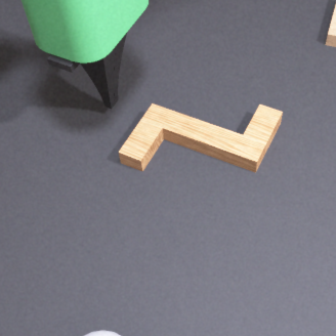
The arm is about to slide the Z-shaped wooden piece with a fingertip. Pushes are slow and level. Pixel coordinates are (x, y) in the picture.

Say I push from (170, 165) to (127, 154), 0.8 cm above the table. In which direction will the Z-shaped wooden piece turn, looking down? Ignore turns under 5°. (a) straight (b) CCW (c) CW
c
